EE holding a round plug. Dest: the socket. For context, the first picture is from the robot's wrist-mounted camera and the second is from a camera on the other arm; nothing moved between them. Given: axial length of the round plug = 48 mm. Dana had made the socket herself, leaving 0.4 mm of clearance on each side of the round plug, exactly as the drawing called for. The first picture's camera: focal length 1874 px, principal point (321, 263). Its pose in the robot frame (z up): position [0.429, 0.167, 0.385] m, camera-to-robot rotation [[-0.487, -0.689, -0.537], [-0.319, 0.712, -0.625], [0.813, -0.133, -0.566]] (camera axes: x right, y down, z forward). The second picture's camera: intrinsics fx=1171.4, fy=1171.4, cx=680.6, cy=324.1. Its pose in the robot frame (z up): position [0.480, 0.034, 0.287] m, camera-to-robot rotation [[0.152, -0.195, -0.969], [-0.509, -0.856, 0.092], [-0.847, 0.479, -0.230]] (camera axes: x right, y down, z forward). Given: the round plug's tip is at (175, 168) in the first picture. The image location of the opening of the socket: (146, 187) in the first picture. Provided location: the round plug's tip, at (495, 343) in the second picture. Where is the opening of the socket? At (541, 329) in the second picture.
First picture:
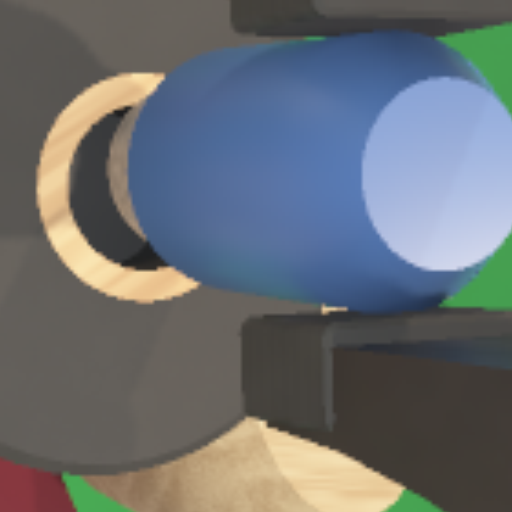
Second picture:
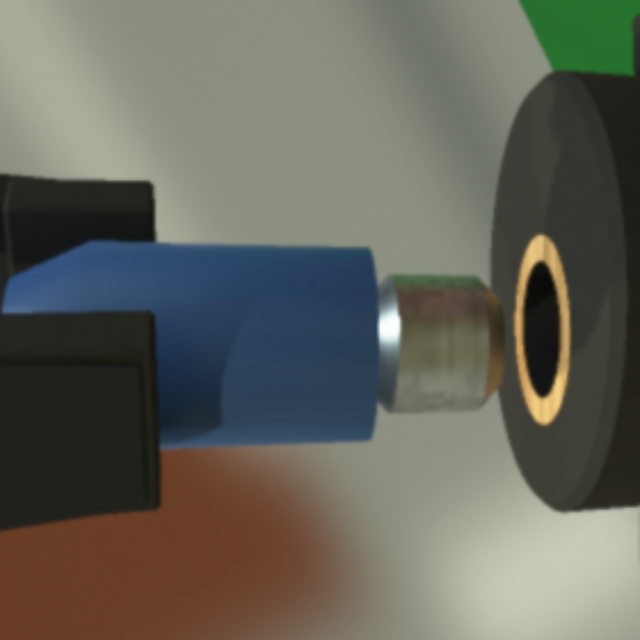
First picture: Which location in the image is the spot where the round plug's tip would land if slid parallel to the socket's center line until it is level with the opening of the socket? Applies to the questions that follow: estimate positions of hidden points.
(152, 169)

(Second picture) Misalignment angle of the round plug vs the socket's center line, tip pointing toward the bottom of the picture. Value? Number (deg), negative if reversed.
0.8

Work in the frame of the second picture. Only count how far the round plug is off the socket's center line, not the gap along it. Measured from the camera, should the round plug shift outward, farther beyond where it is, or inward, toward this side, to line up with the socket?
Outward

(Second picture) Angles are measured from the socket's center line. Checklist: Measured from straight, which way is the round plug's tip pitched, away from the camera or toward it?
The tip is pitched 2.0° toward the camera.

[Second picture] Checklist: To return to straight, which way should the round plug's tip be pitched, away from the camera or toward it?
The tip should be pitched 2.0° away from the camera.

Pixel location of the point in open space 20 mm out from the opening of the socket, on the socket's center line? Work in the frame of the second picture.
(364, 332)

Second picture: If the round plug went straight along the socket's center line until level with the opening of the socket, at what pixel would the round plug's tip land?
(543, 342)

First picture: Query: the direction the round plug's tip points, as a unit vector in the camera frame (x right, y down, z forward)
[-0.47, -0.05, 0.88]

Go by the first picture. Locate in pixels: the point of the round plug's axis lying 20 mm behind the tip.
(270, 170)

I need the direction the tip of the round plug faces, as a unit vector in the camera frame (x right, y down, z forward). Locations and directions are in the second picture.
[0.93, 0.00, 0.36]

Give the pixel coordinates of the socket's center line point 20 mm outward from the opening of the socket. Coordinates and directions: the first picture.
(233, 183)

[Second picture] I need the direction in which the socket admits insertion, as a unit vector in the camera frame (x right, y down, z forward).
[0.92, -0.02, 0.39]

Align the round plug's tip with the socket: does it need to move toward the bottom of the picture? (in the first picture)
Yes

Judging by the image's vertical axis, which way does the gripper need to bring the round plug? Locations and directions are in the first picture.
Down

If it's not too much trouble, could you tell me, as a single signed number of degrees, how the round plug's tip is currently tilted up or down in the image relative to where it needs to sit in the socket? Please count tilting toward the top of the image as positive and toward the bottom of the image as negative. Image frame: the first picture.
+2.1°
